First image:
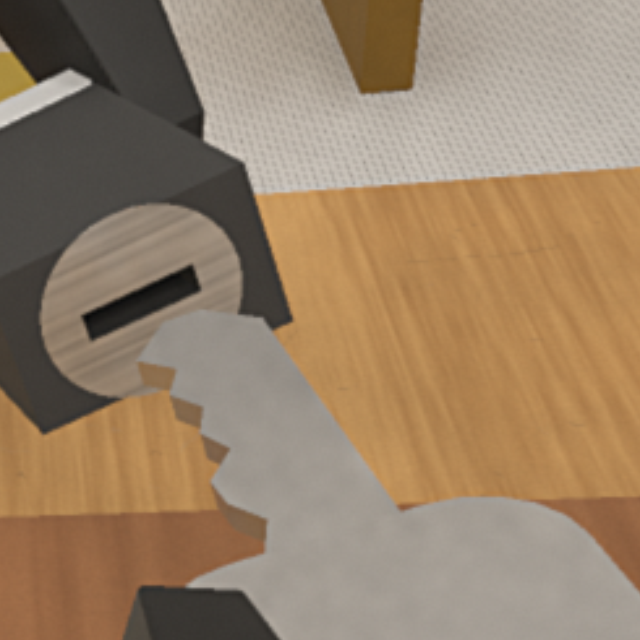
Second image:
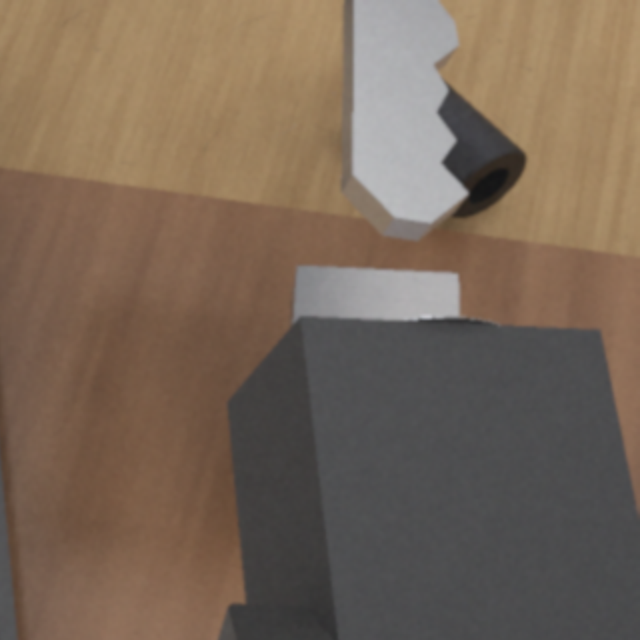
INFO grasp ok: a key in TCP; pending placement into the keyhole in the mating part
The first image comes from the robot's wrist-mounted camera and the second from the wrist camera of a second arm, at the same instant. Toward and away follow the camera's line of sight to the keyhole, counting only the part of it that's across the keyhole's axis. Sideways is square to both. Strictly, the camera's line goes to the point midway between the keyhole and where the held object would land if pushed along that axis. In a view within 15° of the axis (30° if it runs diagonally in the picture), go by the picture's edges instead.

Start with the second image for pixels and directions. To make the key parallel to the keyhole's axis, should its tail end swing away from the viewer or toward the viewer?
Toward
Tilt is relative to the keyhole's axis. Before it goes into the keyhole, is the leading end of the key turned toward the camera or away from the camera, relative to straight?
toward
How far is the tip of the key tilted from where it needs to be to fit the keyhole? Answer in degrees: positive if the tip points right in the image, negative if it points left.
-6°
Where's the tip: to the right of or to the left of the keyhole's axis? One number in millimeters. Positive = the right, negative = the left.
1.4
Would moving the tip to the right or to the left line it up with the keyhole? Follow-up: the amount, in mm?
Left, 1.4 mm
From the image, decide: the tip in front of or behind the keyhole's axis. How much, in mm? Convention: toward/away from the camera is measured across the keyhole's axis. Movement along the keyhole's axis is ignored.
In front, 1.4 mm
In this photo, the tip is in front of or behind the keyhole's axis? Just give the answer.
In front
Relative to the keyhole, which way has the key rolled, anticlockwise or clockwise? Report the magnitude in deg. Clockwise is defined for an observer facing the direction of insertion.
Clockwise, 1 degree
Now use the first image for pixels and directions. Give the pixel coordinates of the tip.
(185, 328)
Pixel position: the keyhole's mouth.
(141, 302)
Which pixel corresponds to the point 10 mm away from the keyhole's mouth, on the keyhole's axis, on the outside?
(209, 356)
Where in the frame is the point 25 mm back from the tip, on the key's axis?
(340, 574)
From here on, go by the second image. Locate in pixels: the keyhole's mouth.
(401, 368)
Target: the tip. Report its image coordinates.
(406, 229)
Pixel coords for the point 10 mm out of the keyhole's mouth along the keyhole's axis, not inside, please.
(381, 232)
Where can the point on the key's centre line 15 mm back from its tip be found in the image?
(403, 59)
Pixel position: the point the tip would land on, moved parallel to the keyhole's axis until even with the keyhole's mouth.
(425, 354)
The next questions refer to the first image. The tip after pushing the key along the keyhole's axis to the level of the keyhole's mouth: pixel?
(124, 281)
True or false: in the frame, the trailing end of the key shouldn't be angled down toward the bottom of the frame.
True
